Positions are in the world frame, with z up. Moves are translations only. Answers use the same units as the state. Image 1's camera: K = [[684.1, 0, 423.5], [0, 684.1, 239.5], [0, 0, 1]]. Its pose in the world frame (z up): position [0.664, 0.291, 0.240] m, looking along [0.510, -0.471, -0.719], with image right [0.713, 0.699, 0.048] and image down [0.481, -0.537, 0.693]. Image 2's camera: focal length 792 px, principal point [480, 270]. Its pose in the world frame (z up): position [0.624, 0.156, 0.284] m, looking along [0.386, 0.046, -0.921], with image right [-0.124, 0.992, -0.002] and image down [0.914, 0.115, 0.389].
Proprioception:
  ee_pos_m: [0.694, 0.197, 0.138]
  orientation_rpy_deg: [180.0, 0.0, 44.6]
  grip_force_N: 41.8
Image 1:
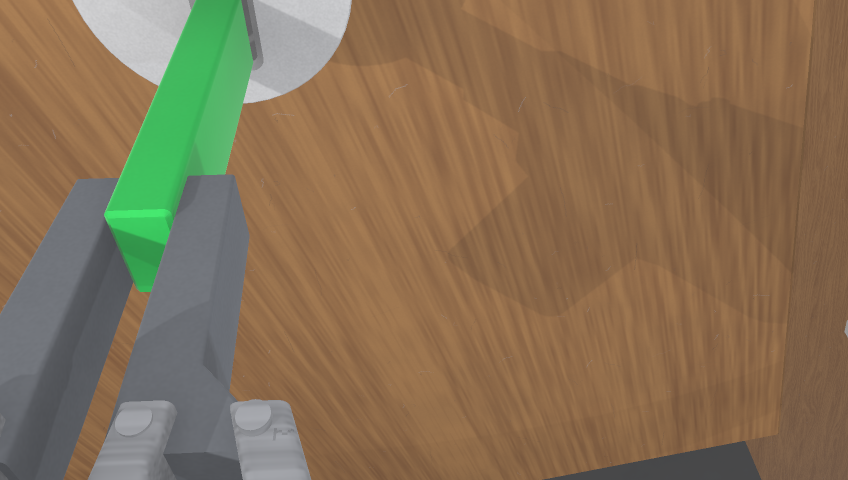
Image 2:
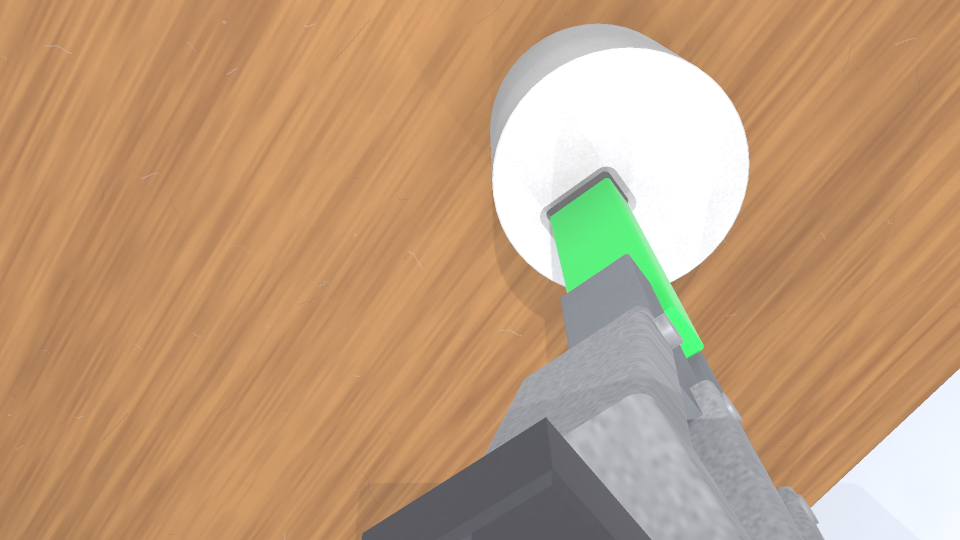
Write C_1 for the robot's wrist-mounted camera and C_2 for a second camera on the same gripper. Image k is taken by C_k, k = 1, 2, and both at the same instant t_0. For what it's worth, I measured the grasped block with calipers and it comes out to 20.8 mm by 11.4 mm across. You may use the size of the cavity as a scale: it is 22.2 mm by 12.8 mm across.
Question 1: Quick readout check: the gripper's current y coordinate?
0.197
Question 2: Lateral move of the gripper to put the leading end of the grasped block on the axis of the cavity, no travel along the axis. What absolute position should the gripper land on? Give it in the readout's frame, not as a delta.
[0.694, 0.197, 0.138]
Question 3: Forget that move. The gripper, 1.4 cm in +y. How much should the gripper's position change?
[0.000, 0.014, 0.000]
